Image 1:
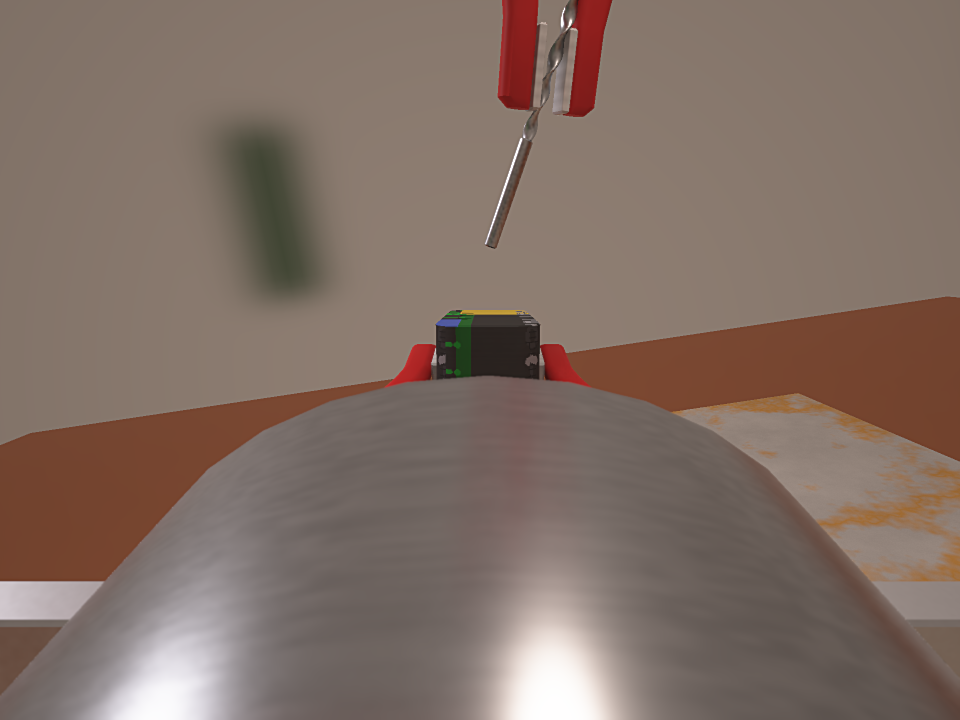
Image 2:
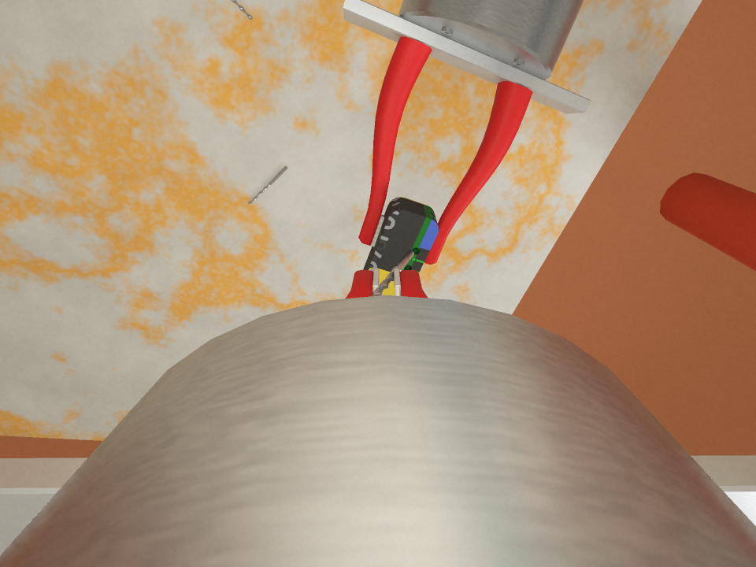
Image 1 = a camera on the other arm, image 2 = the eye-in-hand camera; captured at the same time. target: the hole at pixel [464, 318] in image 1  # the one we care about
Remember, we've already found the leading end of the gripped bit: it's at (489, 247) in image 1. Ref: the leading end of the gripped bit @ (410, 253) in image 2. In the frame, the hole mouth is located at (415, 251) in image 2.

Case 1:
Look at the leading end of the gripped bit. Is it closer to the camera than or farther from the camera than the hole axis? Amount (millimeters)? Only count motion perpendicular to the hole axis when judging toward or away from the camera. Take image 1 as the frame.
8.0 mm closer
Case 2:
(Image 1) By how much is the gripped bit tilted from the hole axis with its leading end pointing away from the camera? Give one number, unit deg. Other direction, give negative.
8
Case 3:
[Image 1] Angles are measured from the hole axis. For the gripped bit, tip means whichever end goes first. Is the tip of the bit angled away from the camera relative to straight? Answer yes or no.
yes
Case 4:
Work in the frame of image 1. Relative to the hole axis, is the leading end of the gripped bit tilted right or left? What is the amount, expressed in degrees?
19 degrees left
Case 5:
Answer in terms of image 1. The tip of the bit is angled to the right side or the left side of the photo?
It is angled to the left side.
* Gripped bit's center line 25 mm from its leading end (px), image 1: (523, 149)
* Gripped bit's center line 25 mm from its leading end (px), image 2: (398, 268)
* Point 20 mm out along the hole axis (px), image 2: (418, 271)
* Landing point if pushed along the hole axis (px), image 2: (408, 234)
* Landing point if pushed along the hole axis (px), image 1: (489, 321)
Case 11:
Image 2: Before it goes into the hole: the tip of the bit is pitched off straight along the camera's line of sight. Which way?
Away from the lens
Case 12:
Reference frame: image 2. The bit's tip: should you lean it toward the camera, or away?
toward
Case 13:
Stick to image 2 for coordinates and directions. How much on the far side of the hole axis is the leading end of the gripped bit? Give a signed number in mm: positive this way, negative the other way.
-10.3
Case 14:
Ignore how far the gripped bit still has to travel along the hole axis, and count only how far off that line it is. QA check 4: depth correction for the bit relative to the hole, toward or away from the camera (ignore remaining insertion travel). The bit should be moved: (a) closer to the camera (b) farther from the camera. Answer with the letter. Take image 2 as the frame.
b
